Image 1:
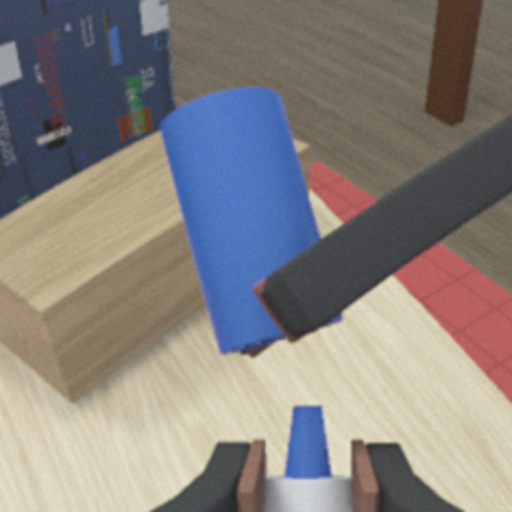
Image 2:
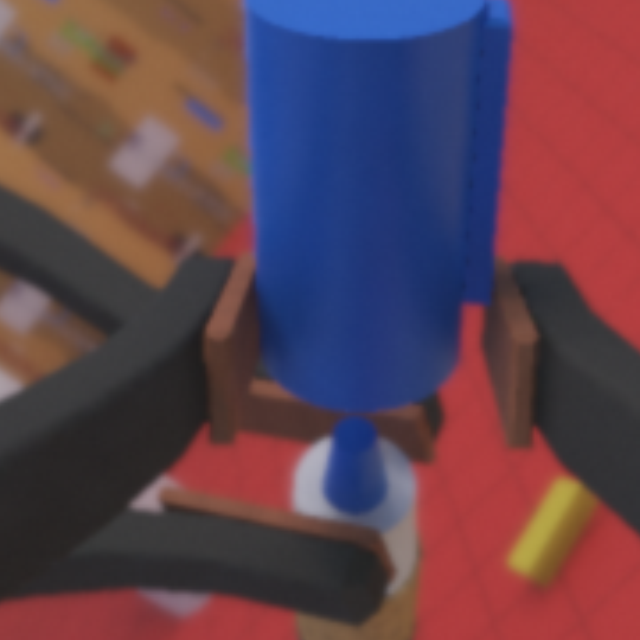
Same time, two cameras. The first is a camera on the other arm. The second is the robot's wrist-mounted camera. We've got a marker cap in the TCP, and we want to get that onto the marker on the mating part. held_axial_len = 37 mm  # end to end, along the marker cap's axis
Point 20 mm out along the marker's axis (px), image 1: [307, 277]
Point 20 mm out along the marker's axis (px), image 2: [354, 321]

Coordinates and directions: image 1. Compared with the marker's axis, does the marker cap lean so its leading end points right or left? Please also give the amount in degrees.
Right, 16 degrees

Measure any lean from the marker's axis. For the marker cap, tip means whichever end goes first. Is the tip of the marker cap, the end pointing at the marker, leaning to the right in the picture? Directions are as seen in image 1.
Yes
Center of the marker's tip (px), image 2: [354, 434]
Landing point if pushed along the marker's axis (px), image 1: [282, 405]
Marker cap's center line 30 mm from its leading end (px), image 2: [363, 71]
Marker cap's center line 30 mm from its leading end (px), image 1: [232, 156]
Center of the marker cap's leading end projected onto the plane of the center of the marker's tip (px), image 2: [360, 402]

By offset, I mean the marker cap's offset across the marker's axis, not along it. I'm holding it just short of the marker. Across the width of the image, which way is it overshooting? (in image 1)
To the left.

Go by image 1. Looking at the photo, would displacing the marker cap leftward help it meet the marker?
No
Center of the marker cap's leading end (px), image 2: [360, 347]

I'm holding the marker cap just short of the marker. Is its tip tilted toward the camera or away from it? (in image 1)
Away from the camera.
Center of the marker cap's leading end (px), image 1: [282, 338]
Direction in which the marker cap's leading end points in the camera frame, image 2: [-0.04, 0.81, 0.59]
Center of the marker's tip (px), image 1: [307, 405]

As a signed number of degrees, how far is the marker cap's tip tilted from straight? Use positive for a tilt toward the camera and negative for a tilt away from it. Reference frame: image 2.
+16°

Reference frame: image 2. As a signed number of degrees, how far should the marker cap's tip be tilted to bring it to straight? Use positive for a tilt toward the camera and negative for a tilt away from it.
-16°
